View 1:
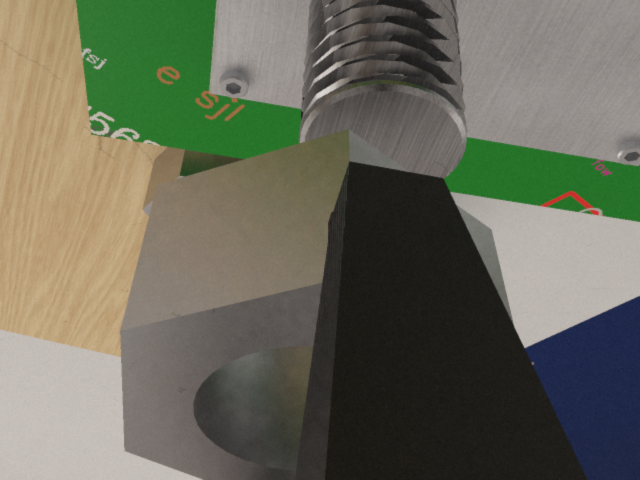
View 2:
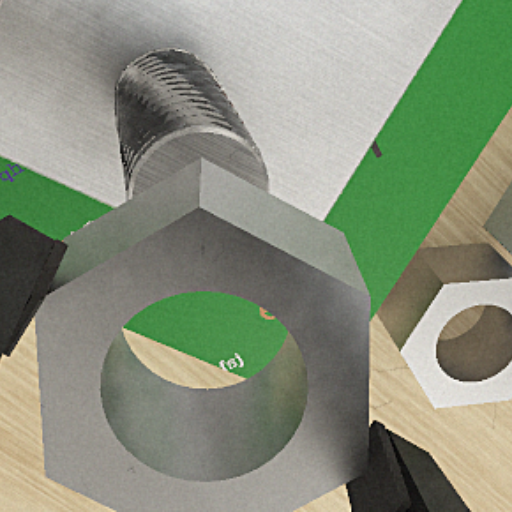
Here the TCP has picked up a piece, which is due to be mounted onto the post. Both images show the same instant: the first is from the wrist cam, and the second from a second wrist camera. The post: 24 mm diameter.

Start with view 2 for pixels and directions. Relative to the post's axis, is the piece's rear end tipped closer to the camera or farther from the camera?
Closer

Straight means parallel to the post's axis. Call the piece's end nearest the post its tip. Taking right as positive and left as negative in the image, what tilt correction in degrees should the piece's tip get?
-7°

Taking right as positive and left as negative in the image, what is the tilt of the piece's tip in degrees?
7°

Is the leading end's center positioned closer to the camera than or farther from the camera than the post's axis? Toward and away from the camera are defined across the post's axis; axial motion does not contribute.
Farther
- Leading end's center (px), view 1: (312, 270)
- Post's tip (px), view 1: (382, 149)
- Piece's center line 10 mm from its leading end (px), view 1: (311, 335)
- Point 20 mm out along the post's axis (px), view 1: (382, 271)
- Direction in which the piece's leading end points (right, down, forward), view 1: [0.01, -0.71, 0.71]
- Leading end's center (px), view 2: (205, 309)
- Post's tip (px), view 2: (200, 196)
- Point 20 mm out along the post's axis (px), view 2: (220, 255)
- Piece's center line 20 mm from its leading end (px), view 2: (204, 386)
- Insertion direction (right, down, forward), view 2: [-0.14, -0.28, 0.95]
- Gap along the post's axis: 19.9 mm
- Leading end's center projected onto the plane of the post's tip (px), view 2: (188, 244)
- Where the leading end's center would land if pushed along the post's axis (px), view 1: (320, 151)

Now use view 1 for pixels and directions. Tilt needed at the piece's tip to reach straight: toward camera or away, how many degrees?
Toward, 10°

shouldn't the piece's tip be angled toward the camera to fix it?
yes

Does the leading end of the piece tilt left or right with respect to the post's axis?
Left

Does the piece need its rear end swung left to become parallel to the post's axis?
Yes
